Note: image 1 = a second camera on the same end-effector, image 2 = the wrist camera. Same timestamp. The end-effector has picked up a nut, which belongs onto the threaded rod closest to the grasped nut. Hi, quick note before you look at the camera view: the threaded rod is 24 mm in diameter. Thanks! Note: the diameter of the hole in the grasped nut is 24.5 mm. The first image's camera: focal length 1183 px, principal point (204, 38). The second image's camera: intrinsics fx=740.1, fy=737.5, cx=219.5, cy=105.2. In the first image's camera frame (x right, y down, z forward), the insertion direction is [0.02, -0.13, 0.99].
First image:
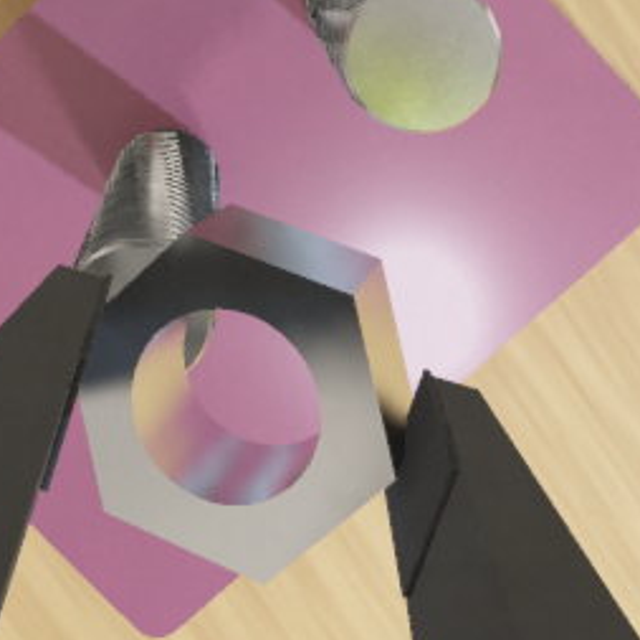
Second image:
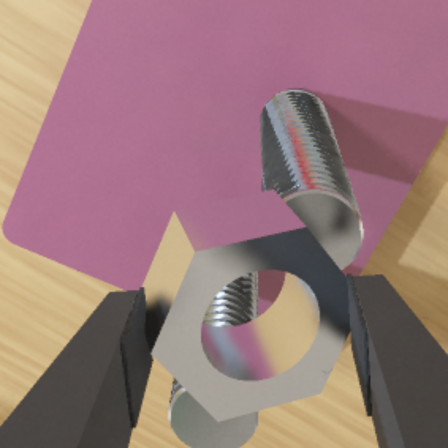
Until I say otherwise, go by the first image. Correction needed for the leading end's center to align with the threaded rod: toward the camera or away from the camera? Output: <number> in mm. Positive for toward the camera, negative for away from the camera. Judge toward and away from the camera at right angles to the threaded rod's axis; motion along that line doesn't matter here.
0
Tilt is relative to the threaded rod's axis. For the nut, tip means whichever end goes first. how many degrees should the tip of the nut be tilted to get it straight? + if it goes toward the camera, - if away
+3°
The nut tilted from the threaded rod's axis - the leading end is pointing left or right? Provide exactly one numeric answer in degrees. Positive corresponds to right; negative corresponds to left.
17
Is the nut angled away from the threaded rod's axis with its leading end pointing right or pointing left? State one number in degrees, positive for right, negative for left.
17
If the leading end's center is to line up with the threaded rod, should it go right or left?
left
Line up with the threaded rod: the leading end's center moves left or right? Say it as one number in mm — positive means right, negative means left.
-19
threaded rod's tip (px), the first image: (136, 318)
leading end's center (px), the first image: (266, 358)
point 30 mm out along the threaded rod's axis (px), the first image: (116, 405)
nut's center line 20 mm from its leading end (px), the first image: (225, 406)
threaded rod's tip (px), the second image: (313, 235)
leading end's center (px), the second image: (233, 277)
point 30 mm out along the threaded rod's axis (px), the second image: (325, 307)
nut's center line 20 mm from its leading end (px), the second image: (260, 325)
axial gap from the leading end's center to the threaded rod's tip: 10 mm
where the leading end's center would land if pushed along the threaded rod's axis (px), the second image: (234, 255)
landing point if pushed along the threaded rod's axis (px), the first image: (264, 331)
